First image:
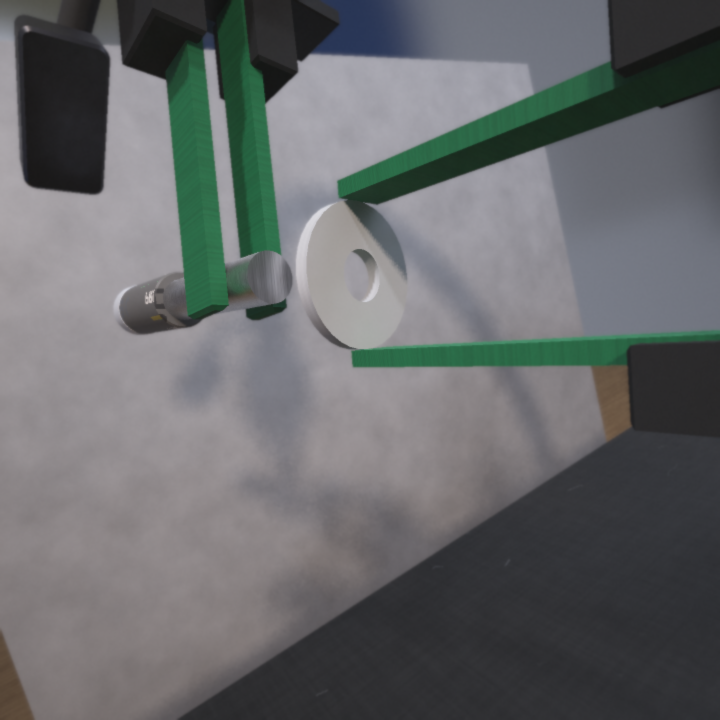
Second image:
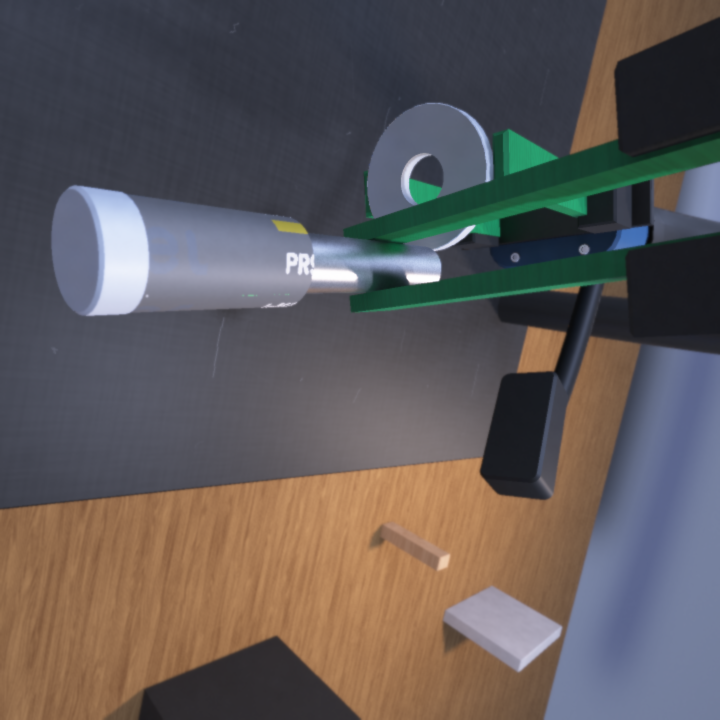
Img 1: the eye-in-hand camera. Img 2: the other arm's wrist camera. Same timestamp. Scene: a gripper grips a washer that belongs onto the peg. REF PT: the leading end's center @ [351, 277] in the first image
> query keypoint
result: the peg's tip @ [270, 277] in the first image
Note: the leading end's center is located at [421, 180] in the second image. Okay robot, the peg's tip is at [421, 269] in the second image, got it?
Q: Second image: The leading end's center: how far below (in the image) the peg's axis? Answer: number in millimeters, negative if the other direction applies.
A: -27.2
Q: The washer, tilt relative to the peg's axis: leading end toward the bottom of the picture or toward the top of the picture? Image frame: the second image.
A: down
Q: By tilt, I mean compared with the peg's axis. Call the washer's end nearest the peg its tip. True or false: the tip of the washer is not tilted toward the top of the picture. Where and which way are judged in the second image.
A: True
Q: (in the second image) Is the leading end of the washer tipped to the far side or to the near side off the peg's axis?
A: near side
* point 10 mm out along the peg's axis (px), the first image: [291, 271]
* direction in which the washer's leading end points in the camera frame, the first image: [-0.73, 0.01, 0.68]
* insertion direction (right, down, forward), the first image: [-0.68, 0.02, 0.73]
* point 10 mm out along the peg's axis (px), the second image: [437, 270]
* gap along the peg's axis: 1.7 mm
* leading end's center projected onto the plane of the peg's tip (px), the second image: [418, 179]
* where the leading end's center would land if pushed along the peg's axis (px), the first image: [347, 278]
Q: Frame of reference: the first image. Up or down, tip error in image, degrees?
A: Up 1.7°
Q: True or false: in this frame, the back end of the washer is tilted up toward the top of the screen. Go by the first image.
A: False
